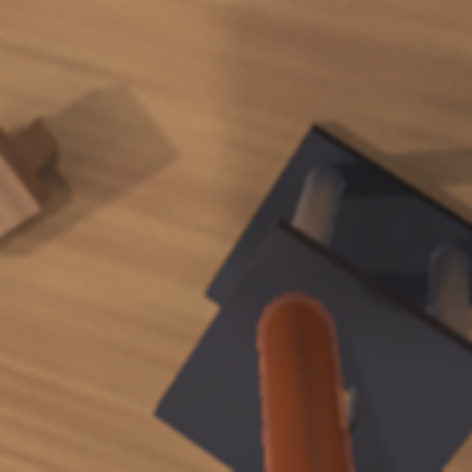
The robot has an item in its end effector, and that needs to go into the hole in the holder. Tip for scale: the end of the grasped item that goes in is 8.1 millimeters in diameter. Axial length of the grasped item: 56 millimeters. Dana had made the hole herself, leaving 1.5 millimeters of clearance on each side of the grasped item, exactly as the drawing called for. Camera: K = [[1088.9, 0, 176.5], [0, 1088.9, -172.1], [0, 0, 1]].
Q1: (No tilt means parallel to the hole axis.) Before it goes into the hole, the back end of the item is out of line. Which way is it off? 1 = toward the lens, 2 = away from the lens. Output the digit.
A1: 2
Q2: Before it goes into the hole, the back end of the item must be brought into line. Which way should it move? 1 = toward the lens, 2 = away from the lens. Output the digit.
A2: 1
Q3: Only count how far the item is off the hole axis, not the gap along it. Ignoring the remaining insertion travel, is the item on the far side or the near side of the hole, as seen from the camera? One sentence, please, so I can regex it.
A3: It is on the near side.
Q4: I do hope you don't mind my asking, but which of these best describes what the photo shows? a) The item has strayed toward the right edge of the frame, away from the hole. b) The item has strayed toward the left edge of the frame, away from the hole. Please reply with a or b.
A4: b
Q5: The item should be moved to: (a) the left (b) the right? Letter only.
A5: b
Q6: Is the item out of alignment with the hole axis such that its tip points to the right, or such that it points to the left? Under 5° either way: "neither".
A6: left
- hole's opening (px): (312, 403)
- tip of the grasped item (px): (294, 304)
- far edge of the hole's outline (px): (302, 441)
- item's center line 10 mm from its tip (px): (301, 384)
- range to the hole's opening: 14.4 cm
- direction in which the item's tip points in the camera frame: [0.02, -0.42, 0.91]
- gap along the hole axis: 5.2 mm
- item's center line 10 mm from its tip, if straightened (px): (276, 363)
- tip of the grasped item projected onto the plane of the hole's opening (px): (301, 276)
